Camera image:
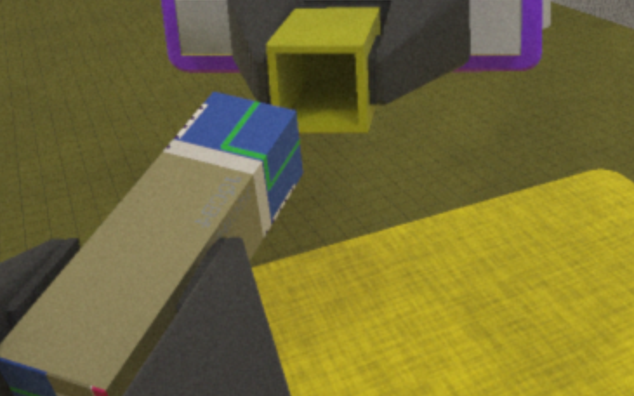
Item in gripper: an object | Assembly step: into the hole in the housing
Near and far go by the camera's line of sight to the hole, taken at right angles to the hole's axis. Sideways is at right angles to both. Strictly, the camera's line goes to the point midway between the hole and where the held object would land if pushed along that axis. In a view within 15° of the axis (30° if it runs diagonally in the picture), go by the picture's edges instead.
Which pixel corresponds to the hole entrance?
x=317, y=89
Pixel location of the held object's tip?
x=260, y=132
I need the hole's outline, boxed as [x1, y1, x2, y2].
[275, 52, 359, 126]
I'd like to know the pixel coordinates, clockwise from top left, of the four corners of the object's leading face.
x=214, y=90, x=297, y=110, x=303, y=172, x=226, y=153
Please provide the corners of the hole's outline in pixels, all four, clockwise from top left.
x=275, y=52, x=355, y=52, x=359, y=125, x=281, y=126
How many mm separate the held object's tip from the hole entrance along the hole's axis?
31 mm
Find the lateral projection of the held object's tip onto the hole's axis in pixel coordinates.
x=288, y=145
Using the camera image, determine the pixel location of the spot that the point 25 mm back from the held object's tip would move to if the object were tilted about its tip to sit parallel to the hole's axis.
x=221, y=194
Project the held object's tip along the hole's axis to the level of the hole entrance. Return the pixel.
x=293, y=78
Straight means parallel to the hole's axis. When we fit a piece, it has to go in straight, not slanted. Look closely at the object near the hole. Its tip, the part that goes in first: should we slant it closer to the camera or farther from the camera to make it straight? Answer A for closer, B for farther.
B
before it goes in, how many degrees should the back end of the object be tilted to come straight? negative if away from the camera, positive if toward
+23°
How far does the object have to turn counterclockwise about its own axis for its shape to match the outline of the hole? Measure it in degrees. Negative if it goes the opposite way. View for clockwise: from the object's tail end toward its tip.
+6
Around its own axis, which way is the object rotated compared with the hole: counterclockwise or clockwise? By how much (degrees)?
6 deg clockwise
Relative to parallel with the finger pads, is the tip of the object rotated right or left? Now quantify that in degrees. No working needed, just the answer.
15 deg right
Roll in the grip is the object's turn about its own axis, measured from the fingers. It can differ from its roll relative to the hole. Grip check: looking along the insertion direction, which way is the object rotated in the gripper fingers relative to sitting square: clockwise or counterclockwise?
Clockwise
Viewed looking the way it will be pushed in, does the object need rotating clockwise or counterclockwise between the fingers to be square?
counterclockwise
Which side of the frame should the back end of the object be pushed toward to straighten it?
Right
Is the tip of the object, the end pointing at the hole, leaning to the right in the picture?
Yes
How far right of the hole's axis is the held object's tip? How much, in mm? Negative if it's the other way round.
-6
